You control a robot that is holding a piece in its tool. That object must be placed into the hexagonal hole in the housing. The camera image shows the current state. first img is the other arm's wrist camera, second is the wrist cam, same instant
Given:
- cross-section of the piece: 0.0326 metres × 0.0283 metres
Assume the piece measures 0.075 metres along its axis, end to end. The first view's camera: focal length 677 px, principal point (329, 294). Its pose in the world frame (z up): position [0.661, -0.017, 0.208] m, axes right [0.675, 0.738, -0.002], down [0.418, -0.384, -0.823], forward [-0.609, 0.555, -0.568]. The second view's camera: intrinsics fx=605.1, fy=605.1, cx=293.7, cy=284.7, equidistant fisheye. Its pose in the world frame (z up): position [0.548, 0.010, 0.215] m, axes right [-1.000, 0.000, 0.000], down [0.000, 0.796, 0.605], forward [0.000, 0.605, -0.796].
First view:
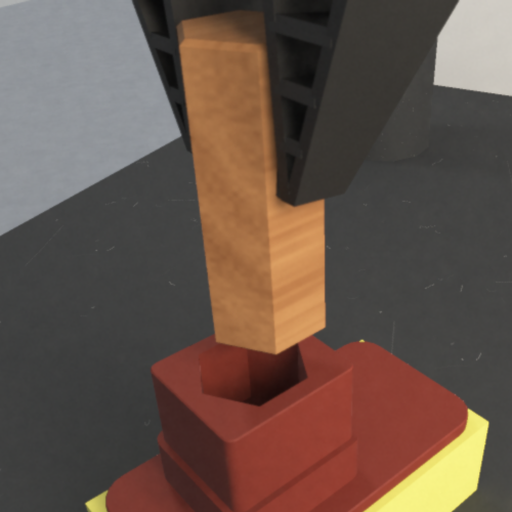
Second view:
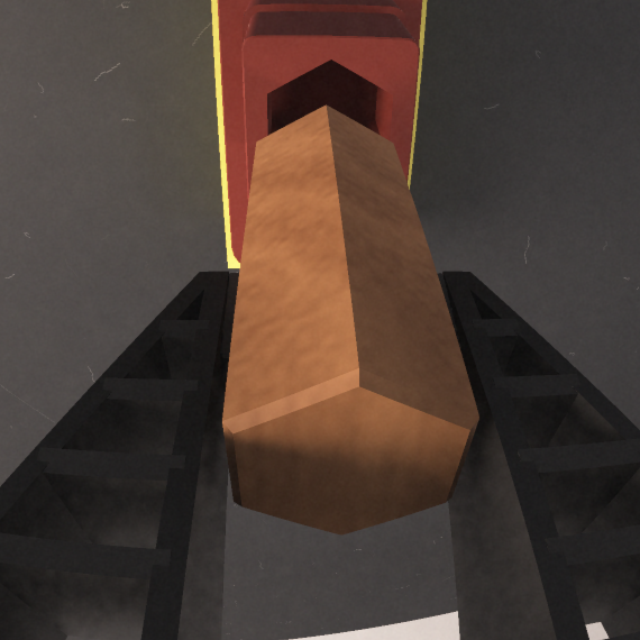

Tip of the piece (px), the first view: (267, 319)
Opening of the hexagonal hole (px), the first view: (252, 366)
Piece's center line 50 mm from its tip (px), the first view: (255, 142)
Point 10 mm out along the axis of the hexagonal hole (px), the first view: (249, 337)
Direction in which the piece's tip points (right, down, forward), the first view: [0.00, 0.82, 0.57]
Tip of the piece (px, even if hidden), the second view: (324, 174)
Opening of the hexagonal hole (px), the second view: (329, 127)
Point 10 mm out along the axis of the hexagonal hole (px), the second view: (331, 144)
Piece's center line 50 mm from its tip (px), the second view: (338, 330)
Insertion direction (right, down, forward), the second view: [0.00, -0.60, 0.80]
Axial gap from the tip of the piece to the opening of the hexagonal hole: 14.5 mm
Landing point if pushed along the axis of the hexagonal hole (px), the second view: (321, 146)
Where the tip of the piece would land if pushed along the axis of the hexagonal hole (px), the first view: (270, 361)

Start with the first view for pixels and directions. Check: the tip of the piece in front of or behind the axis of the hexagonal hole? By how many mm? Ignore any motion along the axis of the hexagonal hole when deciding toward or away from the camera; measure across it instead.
Behind, 1.4 mm

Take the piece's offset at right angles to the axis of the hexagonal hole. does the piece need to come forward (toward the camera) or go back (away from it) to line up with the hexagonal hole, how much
forward, 1.4 mm

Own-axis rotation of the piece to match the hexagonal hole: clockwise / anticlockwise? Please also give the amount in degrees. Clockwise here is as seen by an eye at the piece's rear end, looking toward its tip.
0.0°

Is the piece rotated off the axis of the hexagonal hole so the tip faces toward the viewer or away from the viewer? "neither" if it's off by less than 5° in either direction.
neither
